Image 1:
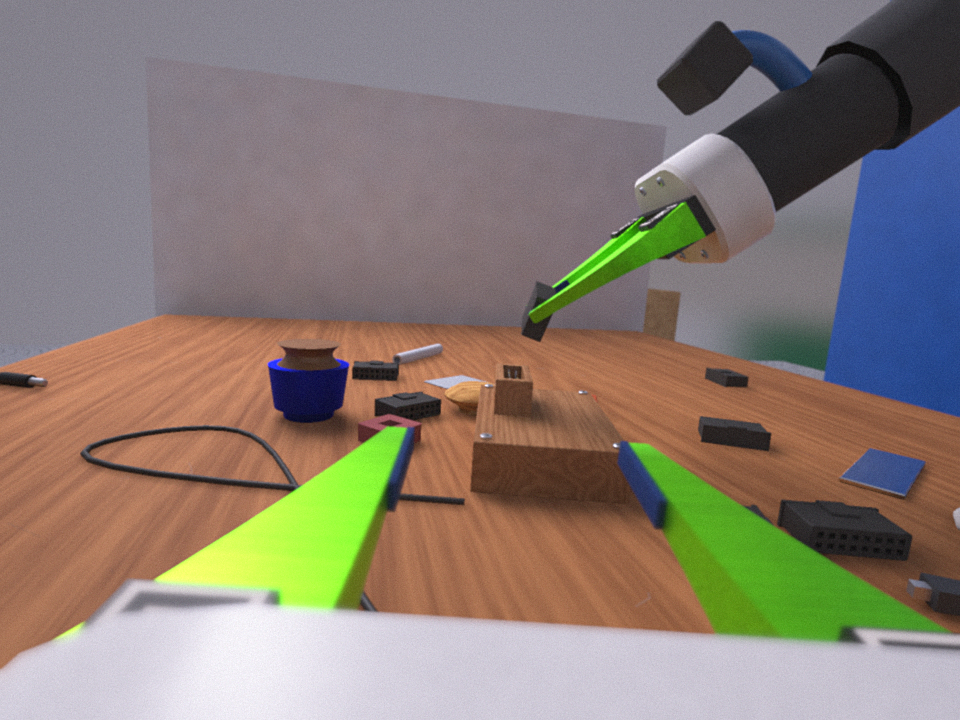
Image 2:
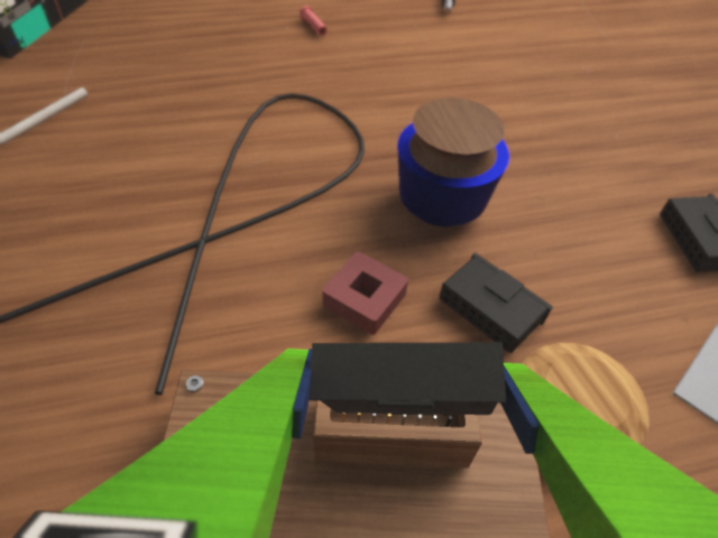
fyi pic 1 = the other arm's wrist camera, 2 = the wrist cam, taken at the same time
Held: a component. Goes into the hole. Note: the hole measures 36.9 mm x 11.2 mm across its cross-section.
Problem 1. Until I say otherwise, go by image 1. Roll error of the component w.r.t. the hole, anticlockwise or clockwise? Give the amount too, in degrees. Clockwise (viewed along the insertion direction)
clockwise, 1 deg
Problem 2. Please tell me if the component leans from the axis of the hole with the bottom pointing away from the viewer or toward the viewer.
away
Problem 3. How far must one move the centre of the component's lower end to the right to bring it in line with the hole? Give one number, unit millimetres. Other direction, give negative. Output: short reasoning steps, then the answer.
Bottom at [530, 328], hole at [513, 371]
Gap along the axis ≈ 24.5 mm
Pushed straight in, it lands at [527, 372]
Its miss has a component of 13.7 px to the right
Scale that way ≈ 1.8 px/mm
Offset = 13.7 / 1.8 = 7.6 mm
Answer: -7.6
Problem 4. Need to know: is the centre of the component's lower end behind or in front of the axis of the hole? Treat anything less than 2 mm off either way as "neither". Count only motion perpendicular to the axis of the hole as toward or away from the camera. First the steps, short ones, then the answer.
Image 1: bottom at [530, 328], hole at [513, 371]
Image 2: bottom at [411, 390], hole at [397, 405]
Let g be the gap along the axis, d the offset away from image 1's camera, and s the offset to the right in image 1
s ≈ 7.6 mm
In image 1 it looks 24.2 mm out along the axis: 0.98 g + 0.2 d = 24.2
In image 2 it looks 2.4 mm across the axis (right is positive): 0.99 d + 0.15 s = 2.4
Solving: g = 24.4 mm, d = 1.3 mm
Answer: neither
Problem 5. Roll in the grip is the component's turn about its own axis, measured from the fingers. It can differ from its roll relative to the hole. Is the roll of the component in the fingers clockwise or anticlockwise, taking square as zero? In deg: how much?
anticlockwise, 2 deg
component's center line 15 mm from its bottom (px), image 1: [541, 304]
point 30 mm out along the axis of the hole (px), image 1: [517, 318]
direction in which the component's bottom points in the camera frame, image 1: [-0.35, 0.87, 0.34]
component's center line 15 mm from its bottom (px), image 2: [407, 377]
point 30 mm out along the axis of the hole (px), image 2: [409, 349]
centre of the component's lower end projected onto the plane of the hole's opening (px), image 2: [401, 432]
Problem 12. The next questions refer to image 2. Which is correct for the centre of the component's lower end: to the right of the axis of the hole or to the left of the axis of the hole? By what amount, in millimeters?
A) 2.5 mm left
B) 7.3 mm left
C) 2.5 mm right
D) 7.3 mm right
C
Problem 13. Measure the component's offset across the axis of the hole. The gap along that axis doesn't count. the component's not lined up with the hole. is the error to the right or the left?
to the right
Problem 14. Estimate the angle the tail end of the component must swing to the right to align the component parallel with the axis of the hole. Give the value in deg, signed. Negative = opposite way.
6
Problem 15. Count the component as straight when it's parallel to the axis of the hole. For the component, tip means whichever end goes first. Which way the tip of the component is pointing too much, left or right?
It points too much to the right.
